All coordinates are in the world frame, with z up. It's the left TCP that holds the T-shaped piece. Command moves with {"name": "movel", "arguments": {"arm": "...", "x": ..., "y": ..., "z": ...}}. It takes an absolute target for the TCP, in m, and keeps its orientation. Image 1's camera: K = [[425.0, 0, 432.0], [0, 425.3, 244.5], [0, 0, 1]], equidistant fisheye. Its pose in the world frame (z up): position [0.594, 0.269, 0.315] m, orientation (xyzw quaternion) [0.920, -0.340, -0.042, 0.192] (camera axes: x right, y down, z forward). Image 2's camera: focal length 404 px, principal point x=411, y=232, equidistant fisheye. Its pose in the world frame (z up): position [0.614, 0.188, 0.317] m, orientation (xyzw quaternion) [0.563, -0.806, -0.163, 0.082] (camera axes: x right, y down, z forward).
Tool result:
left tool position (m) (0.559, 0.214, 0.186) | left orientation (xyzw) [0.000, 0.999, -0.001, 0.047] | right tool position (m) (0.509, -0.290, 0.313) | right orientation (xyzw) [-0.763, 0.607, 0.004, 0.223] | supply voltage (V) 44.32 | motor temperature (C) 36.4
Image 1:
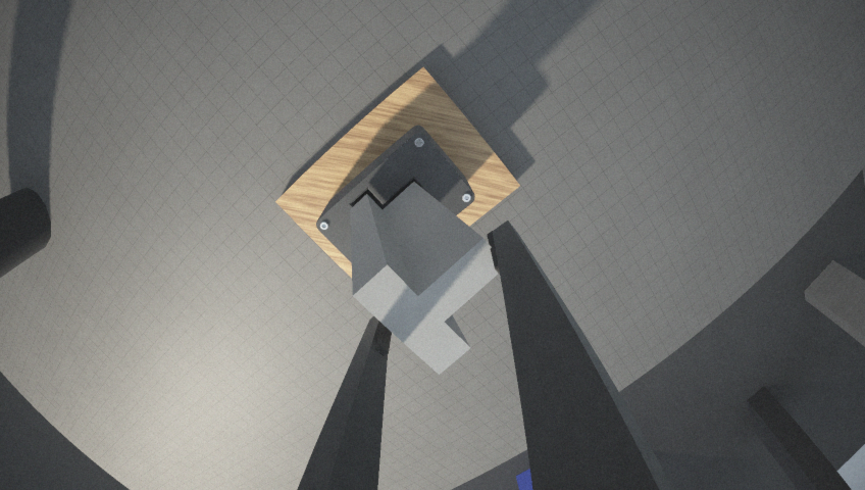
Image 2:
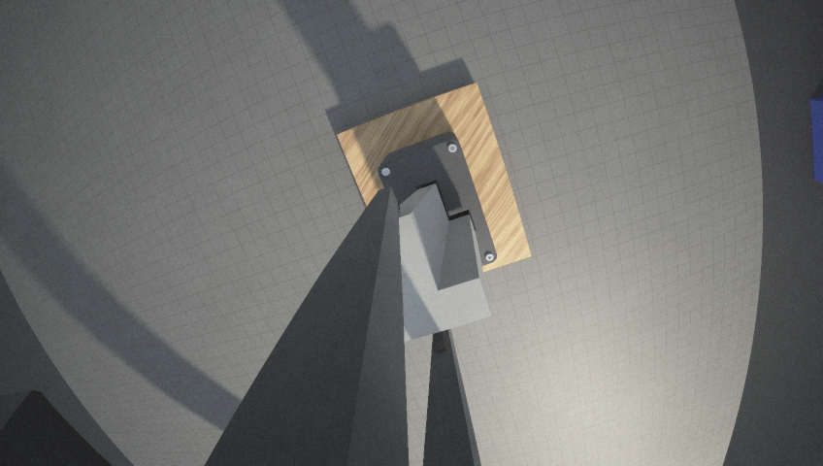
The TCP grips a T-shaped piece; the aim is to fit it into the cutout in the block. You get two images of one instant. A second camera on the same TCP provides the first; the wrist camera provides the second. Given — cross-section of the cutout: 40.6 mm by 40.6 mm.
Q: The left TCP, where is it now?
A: (0.559, 0.214, 0.186)
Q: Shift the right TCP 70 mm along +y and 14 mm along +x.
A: {"name": "movel", "arguments": {"arm": "right", "x": 0.523, "y": -0.220, "z": 0.313}}
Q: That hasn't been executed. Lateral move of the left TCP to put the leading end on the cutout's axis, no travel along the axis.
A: {"name": "movel", "arguments": {"arm": "left", "x": 0.559, "y": 0.214, "z": 0.186}}
